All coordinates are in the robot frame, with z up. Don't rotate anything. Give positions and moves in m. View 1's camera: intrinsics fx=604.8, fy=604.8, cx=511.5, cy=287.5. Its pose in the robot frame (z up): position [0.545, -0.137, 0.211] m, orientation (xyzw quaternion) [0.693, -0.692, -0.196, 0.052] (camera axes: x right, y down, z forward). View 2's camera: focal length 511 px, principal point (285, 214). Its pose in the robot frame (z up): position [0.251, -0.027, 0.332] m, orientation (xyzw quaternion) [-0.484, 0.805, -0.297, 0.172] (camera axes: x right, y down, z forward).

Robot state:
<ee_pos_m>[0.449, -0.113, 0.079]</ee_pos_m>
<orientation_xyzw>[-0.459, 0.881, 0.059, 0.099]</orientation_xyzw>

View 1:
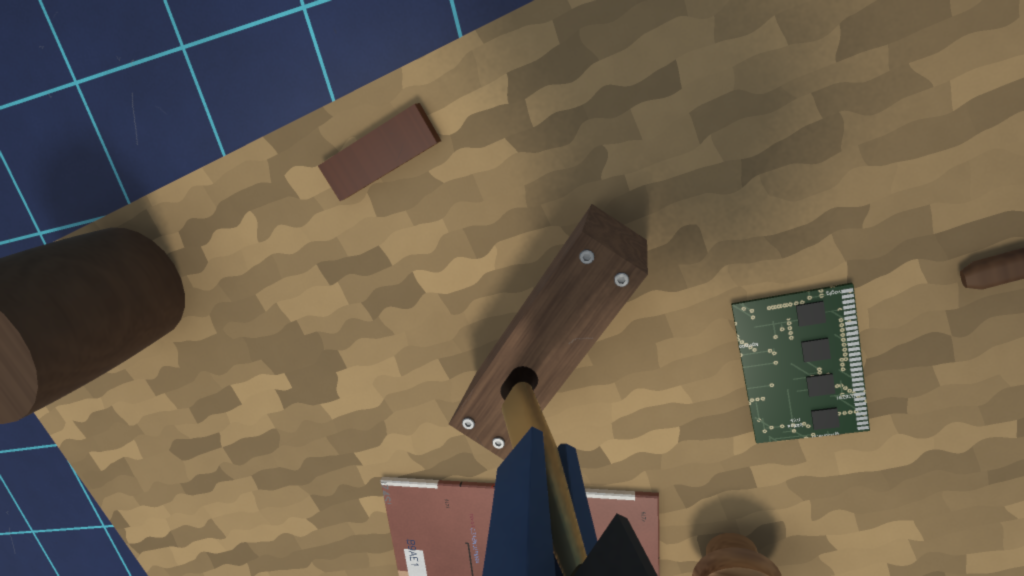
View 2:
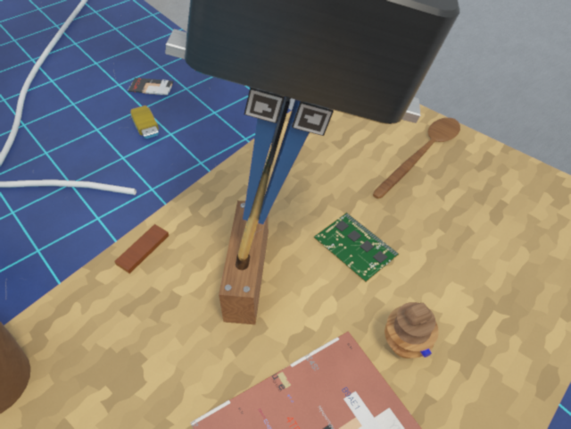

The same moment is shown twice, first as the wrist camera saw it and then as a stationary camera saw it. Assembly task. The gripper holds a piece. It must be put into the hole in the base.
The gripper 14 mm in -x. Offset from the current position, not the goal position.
[-0.014, 0.000, 0.000]
